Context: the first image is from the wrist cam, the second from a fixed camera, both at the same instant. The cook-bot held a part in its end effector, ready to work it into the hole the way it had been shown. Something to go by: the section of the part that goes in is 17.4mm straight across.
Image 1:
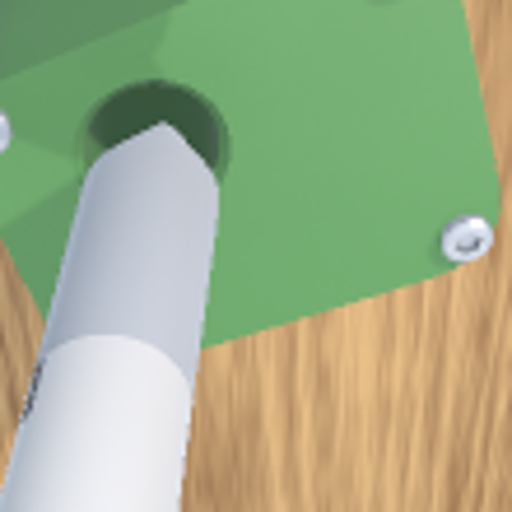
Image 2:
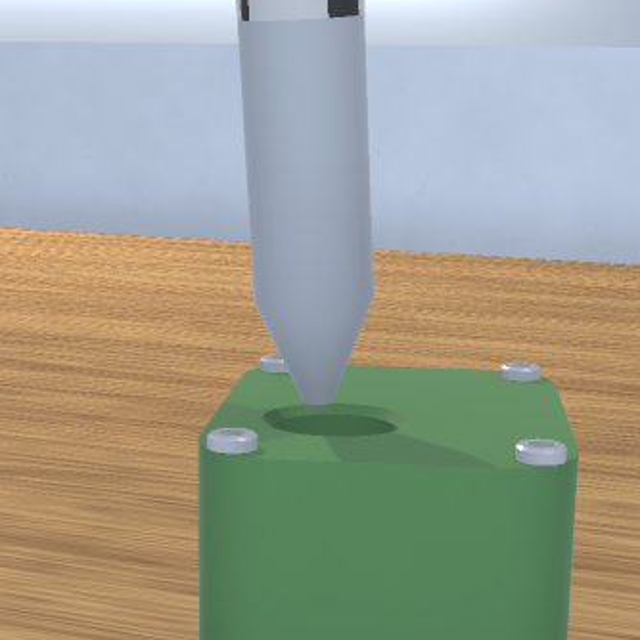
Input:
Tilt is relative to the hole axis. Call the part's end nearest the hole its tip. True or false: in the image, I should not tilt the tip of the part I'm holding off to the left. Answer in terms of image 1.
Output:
False

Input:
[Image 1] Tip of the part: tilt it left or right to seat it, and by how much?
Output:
Left by 6°

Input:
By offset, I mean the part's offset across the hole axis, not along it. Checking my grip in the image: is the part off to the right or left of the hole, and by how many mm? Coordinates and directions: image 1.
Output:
Right, 2 mm

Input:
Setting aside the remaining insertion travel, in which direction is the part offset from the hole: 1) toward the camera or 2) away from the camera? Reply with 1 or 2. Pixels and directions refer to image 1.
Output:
1
